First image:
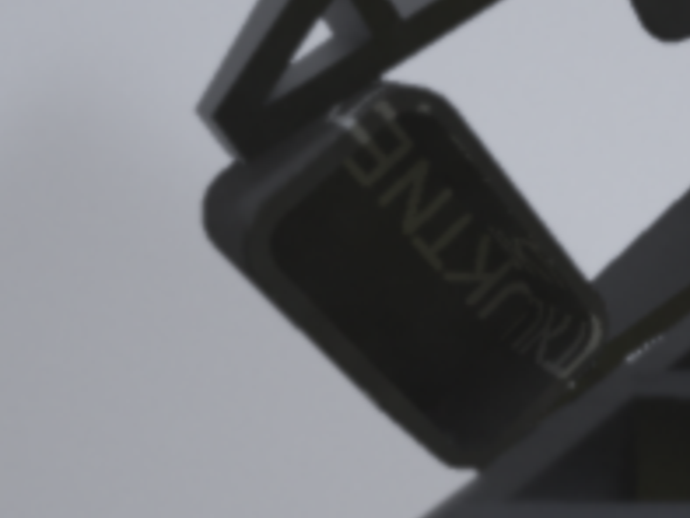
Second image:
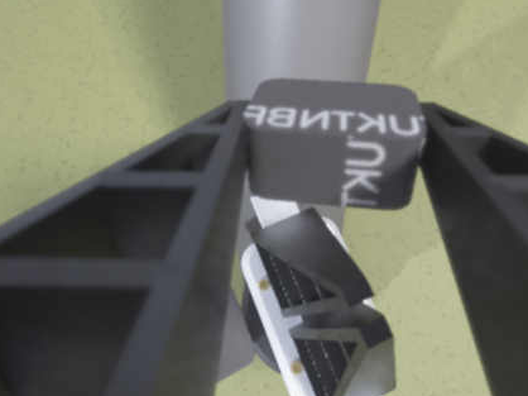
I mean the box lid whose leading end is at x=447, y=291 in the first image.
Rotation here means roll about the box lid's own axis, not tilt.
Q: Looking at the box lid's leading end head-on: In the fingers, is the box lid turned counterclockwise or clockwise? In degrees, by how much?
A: 7 degrees counterclockwise
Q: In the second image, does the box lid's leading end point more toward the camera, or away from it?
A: Away
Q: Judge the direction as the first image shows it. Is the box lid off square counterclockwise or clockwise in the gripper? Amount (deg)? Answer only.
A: 7 degrees counterclockwise
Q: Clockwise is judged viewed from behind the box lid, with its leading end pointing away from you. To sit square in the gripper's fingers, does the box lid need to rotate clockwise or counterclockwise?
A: Counterclockwise
